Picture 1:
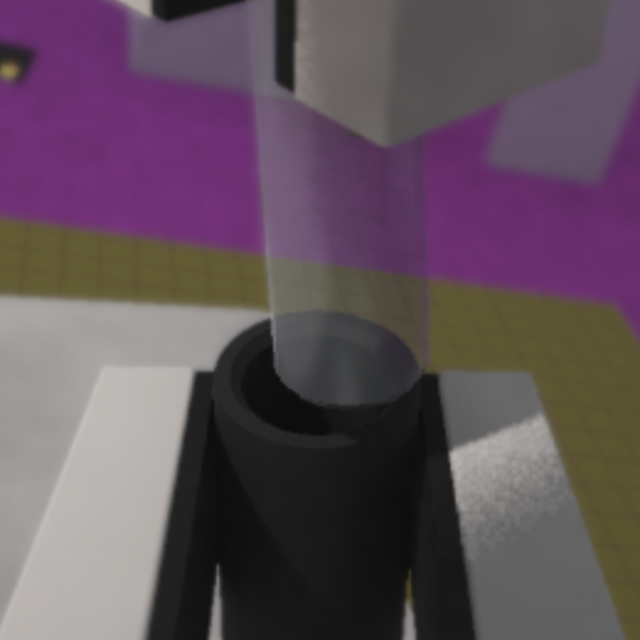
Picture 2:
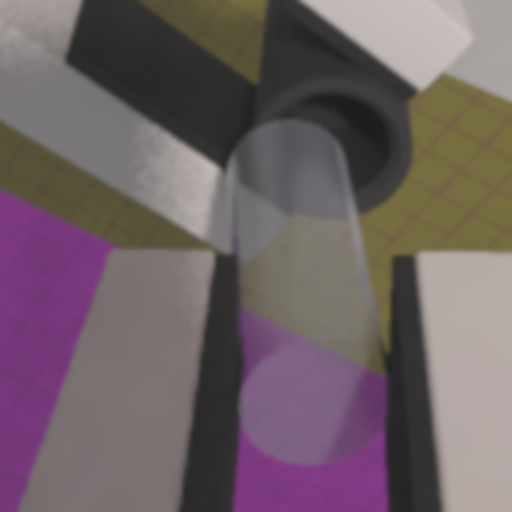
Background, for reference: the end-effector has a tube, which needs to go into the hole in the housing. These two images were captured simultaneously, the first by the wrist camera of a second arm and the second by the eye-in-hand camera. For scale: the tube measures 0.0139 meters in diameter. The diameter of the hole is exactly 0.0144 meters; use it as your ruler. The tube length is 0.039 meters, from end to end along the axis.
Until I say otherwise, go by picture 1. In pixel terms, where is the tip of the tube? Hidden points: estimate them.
x=352, y=365
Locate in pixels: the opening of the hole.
x=317, y=373
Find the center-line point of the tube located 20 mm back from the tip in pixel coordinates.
x=342, y=164
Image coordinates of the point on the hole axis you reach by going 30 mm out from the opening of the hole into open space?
x=322, y=89
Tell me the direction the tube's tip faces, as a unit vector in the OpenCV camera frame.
[0.05, 0.94, 0.35]
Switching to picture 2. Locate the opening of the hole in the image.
x=332, y=150
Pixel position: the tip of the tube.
x=286, y=167
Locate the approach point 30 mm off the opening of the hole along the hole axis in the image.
x=332, y=309
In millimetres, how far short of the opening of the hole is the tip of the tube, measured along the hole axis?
4.6 mm
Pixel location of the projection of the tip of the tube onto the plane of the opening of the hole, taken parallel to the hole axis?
x=287, y=146
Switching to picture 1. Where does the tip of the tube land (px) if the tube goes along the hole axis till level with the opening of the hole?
x=350, y=405
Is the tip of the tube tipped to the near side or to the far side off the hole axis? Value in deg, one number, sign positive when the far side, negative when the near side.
-4
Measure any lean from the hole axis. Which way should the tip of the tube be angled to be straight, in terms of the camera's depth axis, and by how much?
Away from the camera, 4°
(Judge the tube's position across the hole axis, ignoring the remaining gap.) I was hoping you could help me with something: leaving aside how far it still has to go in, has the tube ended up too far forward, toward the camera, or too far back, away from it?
forward
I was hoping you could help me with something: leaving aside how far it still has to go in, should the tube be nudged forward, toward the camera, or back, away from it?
back
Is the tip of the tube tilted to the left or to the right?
The tip is tilted to the right.
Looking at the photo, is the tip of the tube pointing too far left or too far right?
It's pointing too far right.
